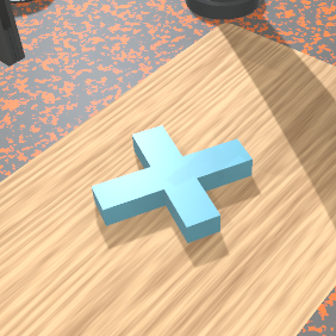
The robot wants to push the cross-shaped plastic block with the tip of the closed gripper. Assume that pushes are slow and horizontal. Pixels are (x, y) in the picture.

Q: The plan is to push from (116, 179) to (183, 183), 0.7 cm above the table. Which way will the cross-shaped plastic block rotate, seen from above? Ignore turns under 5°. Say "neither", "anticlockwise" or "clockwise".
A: neither
